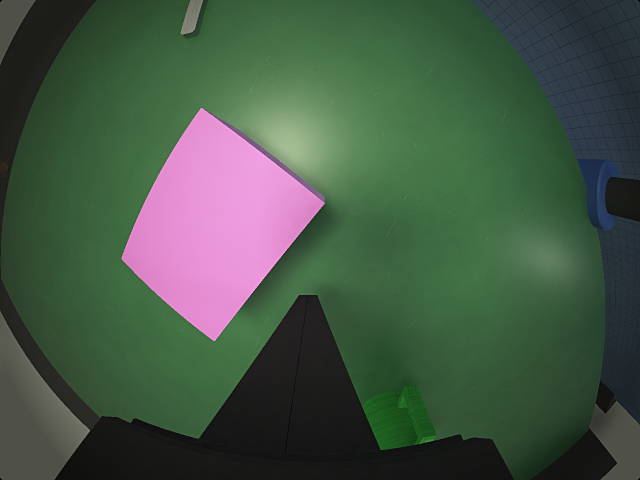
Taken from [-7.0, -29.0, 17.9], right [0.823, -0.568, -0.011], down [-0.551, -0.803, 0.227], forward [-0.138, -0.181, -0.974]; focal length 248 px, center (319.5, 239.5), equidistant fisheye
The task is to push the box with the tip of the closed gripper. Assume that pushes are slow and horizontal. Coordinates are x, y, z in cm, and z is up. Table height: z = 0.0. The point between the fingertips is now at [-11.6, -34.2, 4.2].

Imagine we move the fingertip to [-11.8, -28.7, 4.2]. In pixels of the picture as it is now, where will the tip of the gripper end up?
[250, 227]

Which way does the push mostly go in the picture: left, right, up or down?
up

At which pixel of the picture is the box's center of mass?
[221, 225]

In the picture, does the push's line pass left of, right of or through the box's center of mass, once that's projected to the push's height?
Right of it

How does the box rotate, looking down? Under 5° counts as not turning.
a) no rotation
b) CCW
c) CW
b

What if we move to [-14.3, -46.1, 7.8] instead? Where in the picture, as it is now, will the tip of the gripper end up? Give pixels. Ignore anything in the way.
[369, 444]

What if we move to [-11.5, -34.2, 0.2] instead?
[312, 274]
